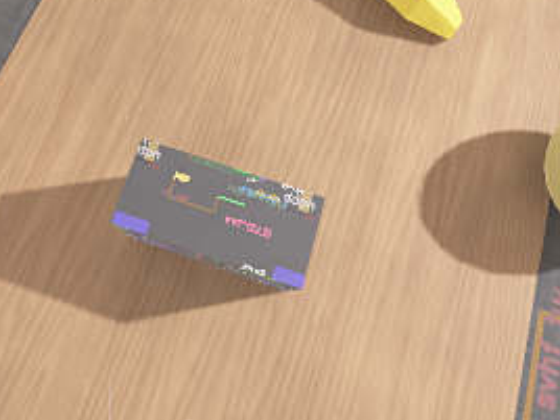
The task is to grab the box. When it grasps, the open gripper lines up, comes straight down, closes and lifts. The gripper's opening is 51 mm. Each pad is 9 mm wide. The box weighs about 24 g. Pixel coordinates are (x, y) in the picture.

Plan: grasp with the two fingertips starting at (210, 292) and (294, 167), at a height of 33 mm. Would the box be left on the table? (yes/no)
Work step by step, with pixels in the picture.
Way in: clear.
The fingers overlap it by 20 mm from their tips.
Width at the pads: 32 mm
Once gripped, the pads press on it about 15° from head-on.
Weight: about 24 g
Center of mass: (219, 220), 12 mm horizontally from the middle of where it's gripped
The pads can hold that.
Answer: no
